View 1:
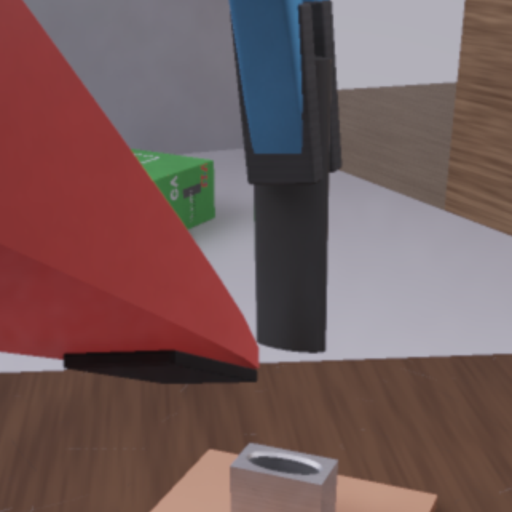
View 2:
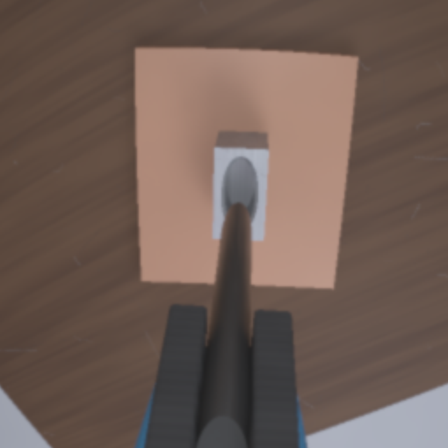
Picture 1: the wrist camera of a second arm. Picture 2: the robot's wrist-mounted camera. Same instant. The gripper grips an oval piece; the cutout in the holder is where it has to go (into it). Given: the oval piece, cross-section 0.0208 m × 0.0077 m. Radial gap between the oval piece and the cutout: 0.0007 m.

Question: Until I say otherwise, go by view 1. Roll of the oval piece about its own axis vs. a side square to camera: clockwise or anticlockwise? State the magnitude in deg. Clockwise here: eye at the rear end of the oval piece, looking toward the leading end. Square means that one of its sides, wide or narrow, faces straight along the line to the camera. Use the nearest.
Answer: 22° clockwise
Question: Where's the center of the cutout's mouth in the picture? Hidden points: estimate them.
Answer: (284, 463)
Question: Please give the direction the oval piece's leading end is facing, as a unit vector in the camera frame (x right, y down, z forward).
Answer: [-0.01, 0.88, 0.48]
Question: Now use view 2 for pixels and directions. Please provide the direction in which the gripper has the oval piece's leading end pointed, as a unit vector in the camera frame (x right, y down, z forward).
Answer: [0.00, -0.58, 0.81]
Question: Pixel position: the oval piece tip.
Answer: (235, 242)
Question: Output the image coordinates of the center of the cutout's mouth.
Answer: (239, 195)
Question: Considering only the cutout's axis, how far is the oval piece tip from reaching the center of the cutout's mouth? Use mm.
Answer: 37.8 mm
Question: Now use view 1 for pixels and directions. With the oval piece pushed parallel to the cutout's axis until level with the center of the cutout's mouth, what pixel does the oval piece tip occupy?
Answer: (288, 463)
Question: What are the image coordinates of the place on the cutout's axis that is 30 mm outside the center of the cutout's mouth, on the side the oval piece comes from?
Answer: (285, 370)
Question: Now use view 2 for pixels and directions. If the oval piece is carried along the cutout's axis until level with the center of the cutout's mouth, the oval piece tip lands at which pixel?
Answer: (239, 191)
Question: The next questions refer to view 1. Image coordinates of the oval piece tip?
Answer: (290, 345)
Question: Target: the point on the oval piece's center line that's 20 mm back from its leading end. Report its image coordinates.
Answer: (290, 276)
